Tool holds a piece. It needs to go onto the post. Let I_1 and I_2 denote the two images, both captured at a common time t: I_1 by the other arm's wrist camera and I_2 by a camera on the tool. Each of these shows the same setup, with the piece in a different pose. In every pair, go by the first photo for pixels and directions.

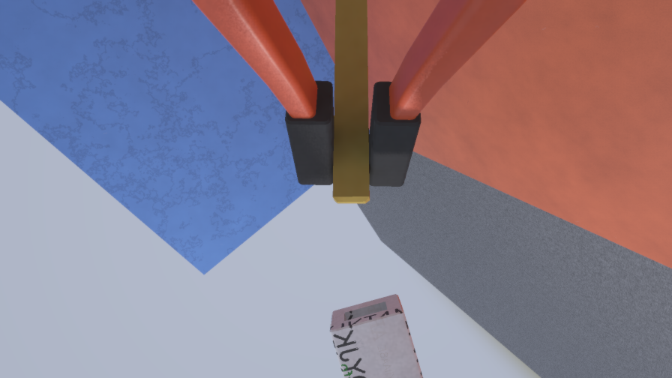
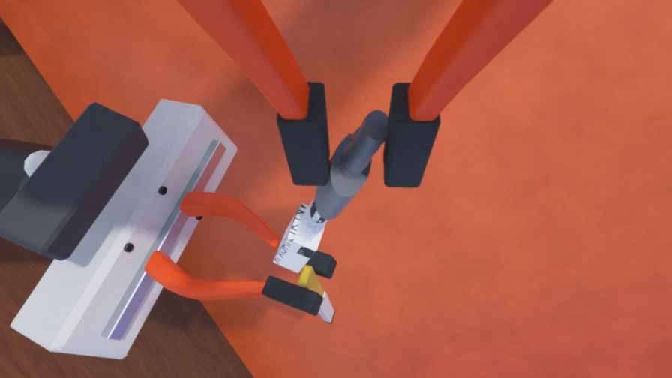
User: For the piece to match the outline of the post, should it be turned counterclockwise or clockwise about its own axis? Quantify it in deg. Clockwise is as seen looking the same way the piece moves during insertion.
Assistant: 1 deg counterclockwise
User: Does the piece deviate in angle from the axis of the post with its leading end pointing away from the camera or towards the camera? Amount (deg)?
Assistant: 20 deg towards
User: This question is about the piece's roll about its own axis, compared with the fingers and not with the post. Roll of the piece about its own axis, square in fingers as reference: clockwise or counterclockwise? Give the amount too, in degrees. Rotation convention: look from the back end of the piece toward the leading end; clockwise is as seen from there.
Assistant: 14 deg clockwise
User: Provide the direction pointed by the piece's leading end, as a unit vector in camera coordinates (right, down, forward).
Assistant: [-0.28, -0.96, -0.06]
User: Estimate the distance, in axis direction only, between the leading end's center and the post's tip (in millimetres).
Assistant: 24.6

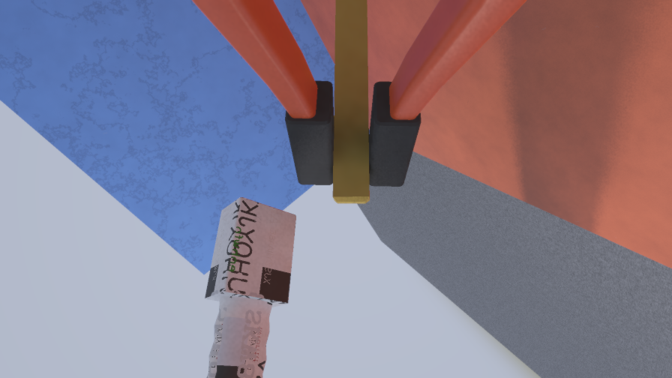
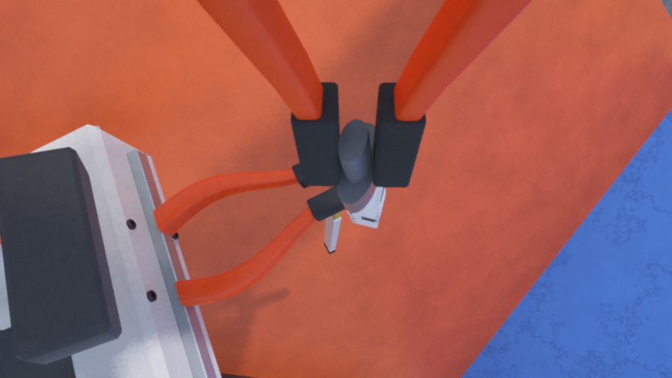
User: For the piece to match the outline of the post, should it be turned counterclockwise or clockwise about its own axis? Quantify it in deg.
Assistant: 44 deg counterclockwise
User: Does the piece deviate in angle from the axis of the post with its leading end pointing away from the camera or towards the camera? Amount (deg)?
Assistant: 11 deg away
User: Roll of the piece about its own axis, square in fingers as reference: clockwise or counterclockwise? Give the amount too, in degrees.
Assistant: 14 deg clockwise
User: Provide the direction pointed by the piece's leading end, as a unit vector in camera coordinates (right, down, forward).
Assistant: [0.04, -0.89, 0.46]
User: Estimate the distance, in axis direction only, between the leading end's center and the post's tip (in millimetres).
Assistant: 1.9

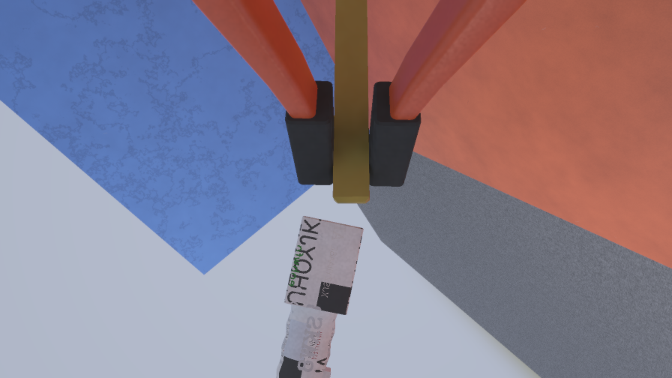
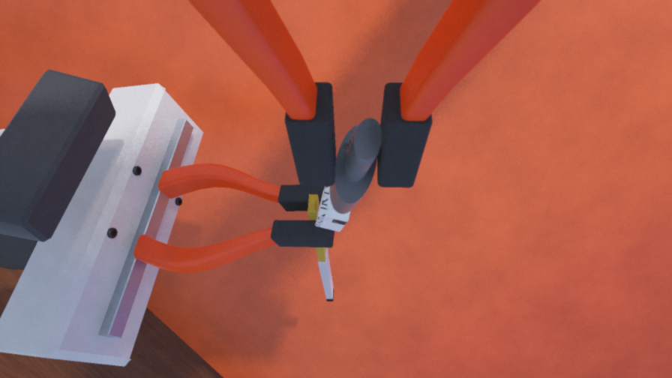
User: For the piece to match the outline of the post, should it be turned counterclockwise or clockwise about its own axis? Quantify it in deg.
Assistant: 10 deg counterclockwise
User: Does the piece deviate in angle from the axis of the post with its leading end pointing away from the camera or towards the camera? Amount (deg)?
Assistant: 10 deg towards
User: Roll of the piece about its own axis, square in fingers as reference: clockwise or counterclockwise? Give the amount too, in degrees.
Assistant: 11 deg clockwise
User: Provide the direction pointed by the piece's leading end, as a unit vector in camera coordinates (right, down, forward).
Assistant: [0.20, -0.98, 0.09]
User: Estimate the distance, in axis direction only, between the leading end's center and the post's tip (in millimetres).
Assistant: 2.9
